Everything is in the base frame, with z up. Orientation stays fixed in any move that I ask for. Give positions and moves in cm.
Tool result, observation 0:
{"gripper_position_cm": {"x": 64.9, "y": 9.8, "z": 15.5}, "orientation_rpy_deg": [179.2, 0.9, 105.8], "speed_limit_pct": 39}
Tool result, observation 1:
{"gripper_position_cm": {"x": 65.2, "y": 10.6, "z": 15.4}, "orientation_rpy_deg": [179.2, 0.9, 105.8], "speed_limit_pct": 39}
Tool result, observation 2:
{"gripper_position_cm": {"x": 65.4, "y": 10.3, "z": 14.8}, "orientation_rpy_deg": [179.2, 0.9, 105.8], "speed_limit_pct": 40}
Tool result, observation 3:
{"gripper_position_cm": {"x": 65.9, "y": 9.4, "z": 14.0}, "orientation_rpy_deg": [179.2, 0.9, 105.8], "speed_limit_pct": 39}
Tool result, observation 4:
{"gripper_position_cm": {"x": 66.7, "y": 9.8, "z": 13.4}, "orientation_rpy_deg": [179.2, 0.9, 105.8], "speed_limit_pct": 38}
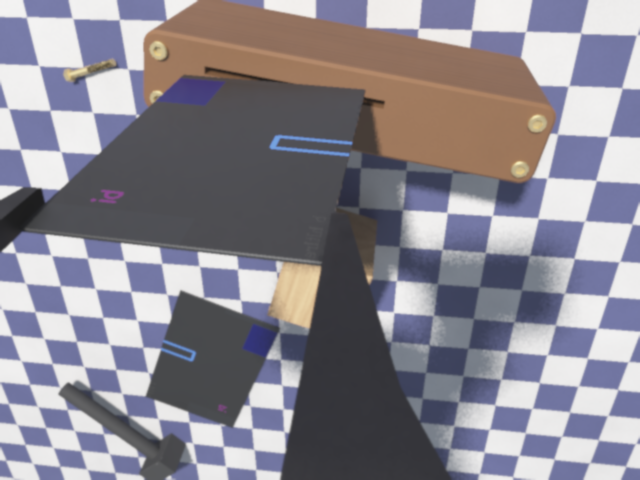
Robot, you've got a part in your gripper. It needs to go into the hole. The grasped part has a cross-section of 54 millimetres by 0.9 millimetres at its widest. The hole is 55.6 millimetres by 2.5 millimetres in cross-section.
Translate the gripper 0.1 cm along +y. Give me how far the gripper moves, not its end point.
{"x": 0.0, "y": 0.1, "z": 0.0}
